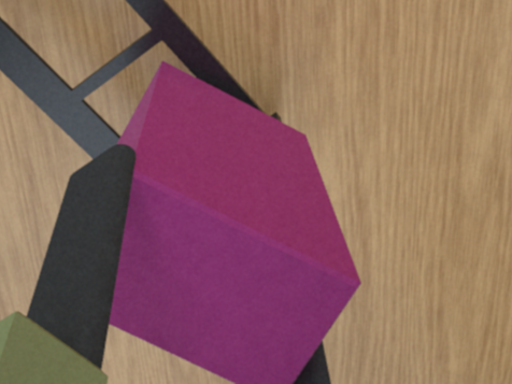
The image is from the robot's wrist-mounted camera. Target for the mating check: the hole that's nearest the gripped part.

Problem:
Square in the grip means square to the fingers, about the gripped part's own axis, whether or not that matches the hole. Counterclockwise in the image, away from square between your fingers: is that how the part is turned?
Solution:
Yes
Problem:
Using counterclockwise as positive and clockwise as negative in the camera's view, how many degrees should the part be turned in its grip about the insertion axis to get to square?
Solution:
-22°
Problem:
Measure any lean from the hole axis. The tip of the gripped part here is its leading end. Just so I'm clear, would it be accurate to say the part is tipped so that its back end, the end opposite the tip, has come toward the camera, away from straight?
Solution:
Yes
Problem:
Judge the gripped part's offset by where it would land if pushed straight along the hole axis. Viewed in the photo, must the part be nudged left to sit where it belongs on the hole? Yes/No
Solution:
Yes
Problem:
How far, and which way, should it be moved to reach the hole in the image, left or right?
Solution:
11.7 mm left
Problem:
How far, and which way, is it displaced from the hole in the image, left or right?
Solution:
11.7 mm right
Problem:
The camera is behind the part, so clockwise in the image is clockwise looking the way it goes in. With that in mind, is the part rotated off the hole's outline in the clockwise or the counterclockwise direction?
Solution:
It's rotated off in the counterclockwise direction.
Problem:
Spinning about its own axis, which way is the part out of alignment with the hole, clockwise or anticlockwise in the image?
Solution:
It's out anticlockwise.
